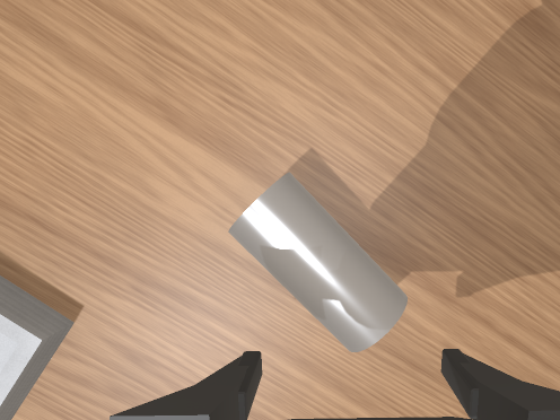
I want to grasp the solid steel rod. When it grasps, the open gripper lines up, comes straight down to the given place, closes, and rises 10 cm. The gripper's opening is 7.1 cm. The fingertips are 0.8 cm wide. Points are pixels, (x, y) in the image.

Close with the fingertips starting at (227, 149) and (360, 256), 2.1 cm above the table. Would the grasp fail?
Yes.
